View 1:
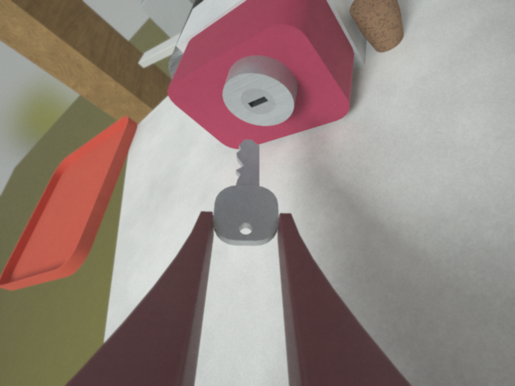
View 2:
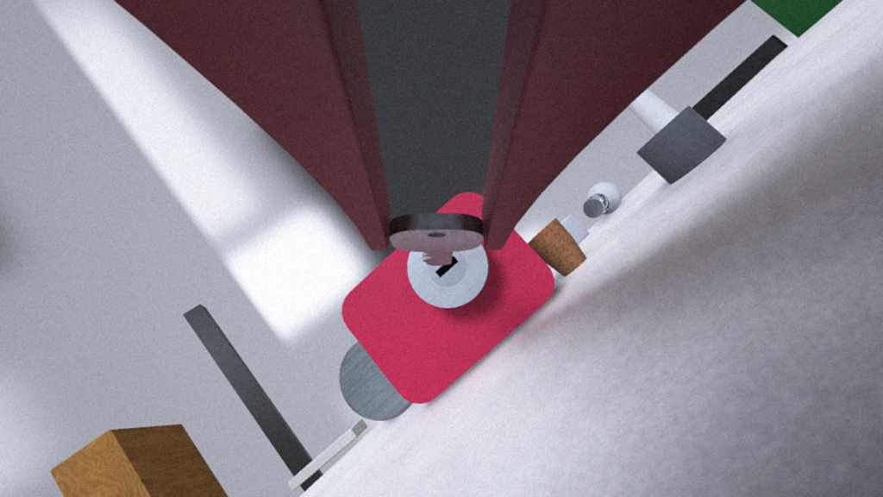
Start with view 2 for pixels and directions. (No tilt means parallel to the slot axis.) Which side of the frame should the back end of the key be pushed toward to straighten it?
Left
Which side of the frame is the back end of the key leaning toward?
Right
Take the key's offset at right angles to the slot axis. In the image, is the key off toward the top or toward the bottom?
Top
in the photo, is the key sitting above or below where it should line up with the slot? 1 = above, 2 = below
1
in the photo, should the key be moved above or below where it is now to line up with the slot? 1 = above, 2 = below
2
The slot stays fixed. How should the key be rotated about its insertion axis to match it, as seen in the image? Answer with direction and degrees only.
counterclockwise 40 degrees
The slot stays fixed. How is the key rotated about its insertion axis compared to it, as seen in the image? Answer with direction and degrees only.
clockwise 40 degrees
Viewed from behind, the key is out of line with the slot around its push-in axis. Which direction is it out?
Clockwise
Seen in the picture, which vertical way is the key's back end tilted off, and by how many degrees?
Up, 9°
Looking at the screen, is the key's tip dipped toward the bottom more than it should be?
Yes
